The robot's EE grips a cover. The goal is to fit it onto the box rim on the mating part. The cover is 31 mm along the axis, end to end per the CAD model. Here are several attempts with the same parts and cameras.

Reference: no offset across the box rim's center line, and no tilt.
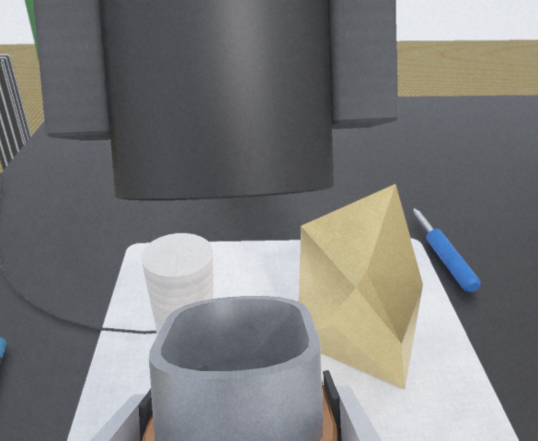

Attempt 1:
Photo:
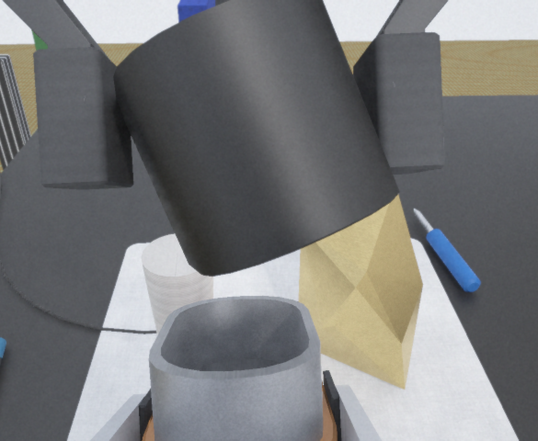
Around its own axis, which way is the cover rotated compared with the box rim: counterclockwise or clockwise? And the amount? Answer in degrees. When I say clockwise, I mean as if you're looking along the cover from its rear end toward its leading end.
counterclockwise, 14.4 degrees

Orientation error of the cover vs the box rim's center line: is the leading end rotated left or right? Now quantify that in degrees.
right, 20.3 degrees
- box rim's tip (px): [236, 327]

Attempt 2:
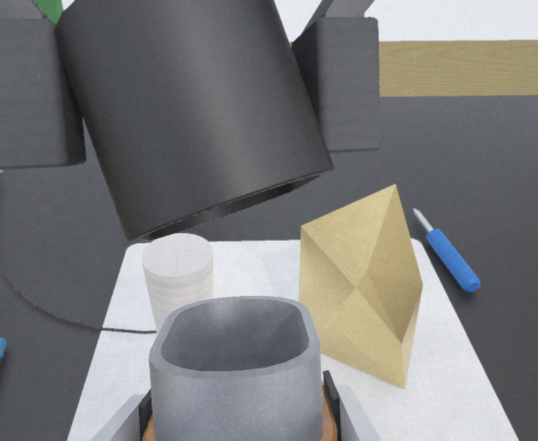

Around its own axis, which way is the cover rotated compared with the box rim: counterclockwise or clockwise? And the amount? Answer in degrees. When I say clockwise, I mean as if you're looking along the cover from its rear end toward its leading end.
counterclockwise, 8.6 degrees

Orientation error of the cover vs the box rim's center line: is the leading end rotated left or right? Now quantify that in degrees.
right, 16.3 degrees
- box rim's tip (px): [236, 327]

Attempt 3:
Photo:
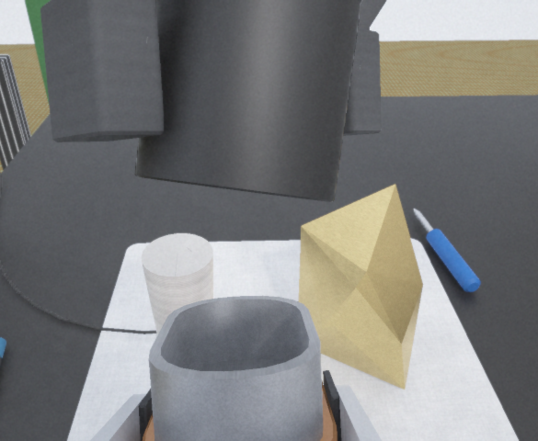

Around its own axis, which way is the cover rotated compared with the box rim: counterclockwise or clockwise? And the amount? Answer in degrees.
counterclockwise, 13.7 degrees

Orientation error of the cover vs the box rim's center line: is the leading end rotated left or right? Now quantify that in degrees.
left, 10.4 degrees
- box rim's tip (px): [236, 327]

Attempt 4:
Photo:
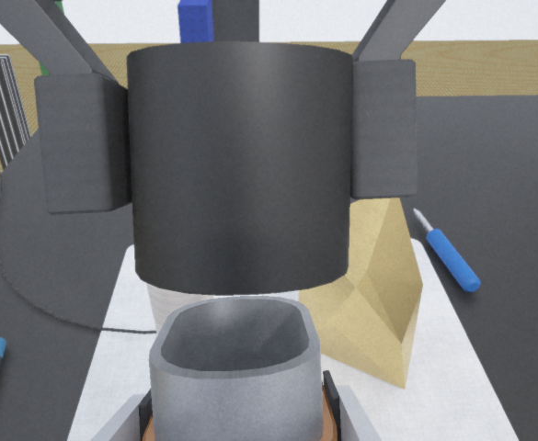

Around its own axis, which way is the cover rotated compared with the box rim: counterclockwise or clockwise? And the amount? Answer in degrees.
counterclockwise, 12.7 degrees

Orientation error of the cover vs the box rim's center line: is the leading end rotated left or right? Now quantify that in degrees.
left, 2.4 degrees
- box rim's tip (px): [236, 327]
